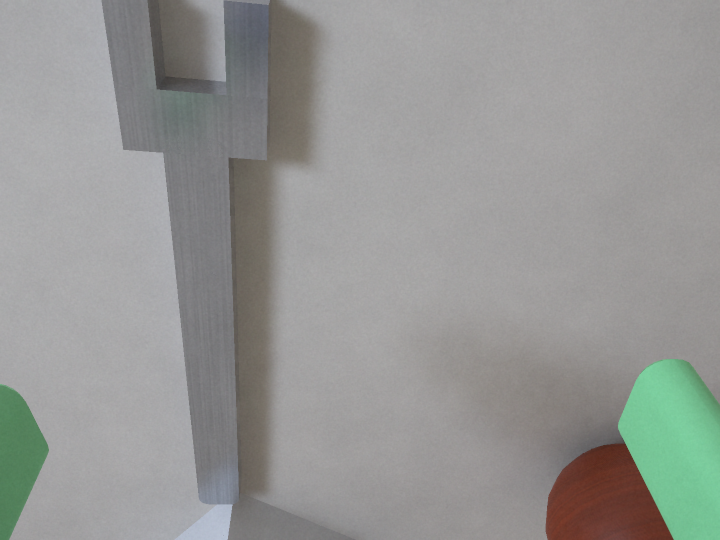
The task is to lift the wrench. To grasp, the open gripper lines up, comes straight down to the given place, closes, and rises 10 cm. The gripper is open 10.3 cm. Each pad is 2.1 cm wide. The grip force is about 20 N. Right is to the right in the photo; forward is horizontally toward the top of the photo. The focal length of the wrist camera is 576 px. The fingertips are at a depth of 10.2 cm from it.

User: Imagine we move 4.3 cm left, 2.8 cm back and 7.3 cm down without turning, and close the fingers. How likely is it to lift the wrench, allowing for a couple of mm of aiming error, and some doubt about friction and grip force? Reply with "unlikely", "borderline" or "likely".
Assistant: likely

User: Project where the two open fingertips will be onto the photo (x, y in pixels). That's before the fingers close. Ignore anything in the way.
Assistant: (20, 290) and (363, 281)

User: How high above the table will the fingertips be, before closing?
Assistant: 0.4 cm

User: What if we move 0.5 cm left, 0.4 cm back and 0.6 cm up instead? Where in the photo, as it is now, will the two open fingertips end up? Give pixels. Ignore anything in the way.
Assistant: (6, 464) and (604, 439)

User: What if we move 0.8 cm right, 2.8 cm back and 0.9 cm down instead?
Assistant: (137, 469) and (608, 450)

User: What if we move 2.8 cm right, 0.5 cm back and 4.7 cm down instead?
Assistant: (240, 273) and (650, 262)

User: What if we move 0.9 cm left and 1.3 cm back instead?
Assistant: (13, 465) and (561, 443)

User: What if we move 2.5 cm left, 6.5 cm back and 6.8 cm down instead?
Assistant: (106, 385) and (415, 374)

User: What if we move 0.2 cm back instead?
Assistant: (44, 428) and (620, 405)
